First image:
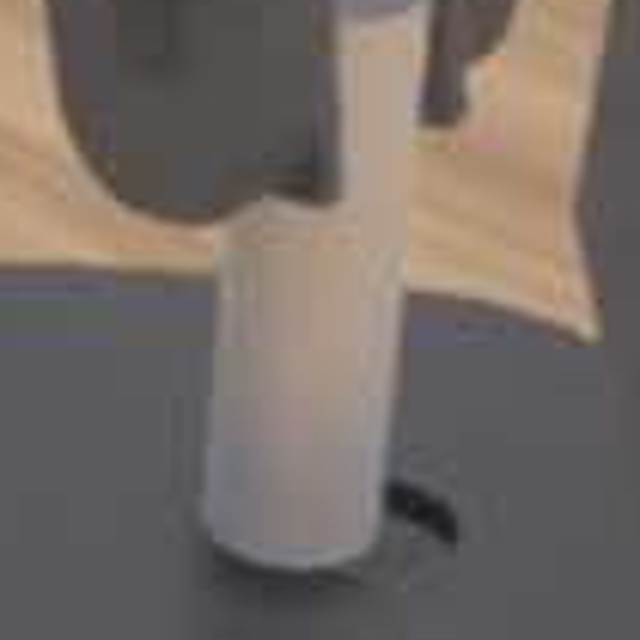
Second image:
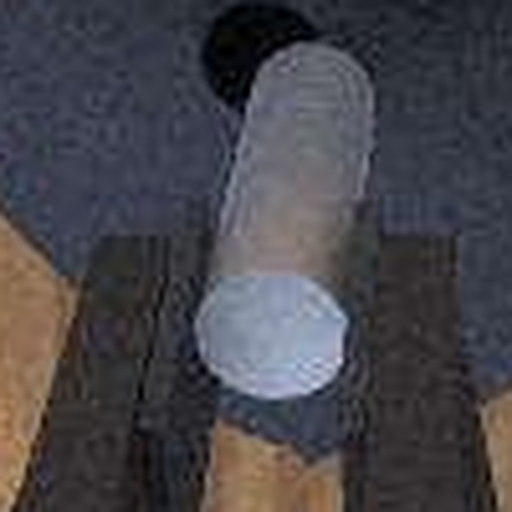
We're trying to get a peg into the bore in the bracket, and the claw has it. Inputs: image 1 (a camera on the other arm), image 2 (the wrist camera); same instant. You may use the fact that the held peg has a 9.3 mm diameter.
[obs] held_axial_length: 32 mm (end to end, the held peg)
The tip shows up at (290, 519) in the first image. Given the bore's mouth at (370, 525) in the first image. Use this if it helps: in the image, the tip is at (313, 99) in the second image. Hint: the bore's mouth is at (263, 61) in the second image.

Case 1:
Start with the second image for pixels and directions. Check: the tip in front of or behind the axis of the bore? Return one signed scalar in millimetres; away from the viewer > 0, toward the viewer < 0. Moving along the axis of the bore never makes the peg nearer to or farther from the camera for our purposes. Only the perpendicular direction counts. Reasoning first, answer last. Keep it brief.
The second image: tip at (313, 99), bore at (263, 61)
The first image: tip at (290, 519), bore at (370, 525)
Let g be the gap along the axis, d the offset away from the second image's camera, and s the offset to the right in the second image
s ≈ 4.2 mm
In the second image it looks 1.9 mm out along the axis: 0.43 g + 0.9 d - 0.03 s = 1.9
In the first image it looks -0.1 mm out along the axis: 0.83 g + 0.4 d - 0.39 s = -0.1
Solving: g = 1.0 mm, d = 1.8 mm
Final answer: 1.8
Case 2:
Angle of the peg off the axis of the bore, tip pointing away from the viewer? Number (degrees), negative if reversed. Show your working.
If it were straight, the peg would be seen about 26° from end-on
It's seen about 26° from end-on
Its back end leans 26 - 26 = 0°
Final answer: 0
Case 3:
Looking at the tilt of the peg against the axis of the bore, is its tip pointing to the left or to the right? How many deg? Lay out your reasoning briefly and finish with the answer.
Tip at (313, 99)
30 mm back along its center line: (275, 315)
If it were straight, that would be at (278, 315)
The difference has a component of 2.8 px to the left
At about 16.41 px/mm, that's 2.8 / 16.41 = 0.2 mm
Its back end leans asin(0.2 / 30) = 0° that way
Final answer: 0 degrees
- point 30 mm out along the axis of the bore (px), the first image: (416, 31)
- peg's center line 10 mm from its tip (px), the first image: (304, 360)
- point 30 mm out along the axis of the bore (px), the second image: (216, 269)
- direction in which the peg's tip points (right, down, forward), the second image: [0.01, -0.57, 0.82]
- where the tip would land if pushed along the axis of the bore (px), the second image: (314, 93)
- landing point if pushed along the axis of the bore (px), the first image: (289, 536)
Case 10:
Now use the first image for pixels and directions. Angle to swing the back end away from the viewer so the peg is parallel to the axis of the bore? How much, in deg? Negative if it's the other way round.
0
